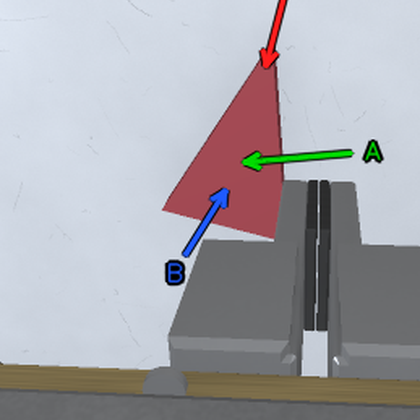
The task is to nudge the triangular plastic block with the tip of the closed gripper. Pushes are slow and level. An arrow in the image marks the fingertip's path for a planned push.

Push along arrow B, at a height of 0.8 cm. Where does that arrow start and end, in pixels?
From (185, 254) to (225, 191)

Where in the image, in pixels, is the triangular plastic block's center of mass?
(240, 164)

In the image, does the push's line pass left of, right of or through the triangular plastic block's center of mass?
Through it

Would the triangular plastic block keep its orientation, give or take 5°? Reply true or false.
true
